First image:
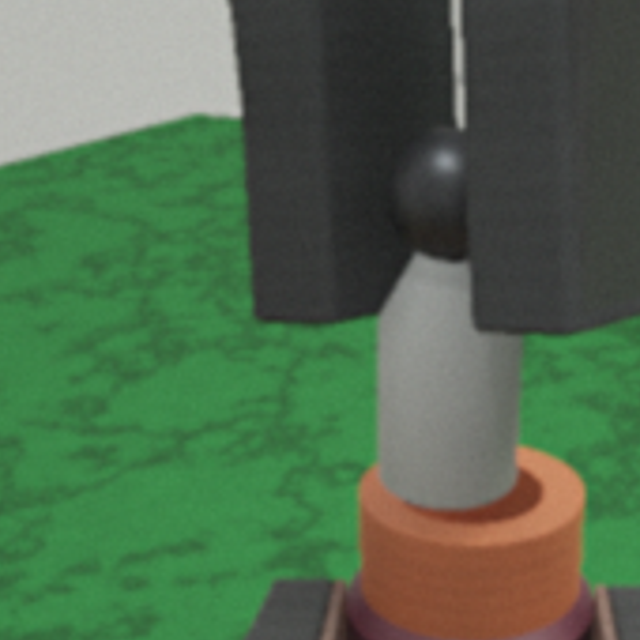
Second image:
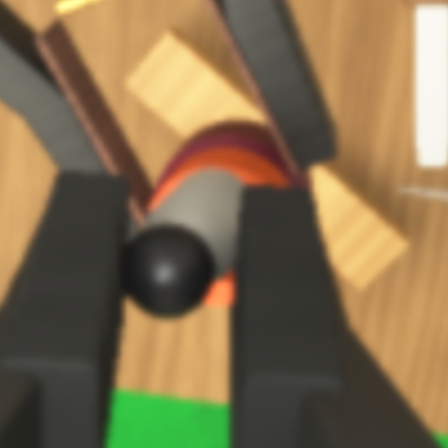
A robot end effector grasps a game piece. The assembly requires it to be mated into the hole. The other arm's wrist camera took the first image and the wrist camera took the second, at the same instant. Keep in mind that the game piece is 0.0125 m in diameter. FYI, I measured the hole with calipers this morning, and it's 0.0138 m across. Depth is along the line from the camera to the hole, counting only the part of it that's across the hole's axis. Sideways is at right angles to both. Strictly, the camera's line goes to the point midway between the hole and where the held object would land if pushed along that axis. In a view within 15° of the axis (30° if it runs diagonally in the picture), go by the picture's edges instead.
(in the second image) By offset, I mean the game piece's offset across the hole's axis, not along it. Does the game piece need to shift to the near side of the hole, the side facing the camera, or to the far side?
far
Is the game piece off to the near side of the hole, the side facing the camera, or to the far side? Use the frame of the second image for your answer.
near
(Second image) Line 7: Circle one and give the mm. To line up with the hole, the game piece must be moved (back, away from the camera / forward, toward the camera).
Back, away from the camera, 4.5 mm
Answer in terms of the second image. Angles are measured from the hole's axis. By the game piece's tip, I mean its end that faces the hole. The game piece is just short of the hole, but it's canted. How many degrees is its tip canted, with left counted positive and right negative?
-3°
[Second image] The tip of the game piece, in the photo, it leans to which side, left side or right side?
right
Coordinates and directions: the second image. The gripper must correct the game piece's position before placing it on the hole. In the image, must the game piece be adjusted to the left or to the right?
To the right
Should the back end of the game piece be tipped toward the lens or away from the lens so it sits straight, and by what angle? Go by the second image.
Away from the lens, 2°
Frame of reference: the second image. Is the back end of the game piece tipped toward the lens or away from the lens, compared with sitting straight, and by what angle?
Toward the lens, 2°
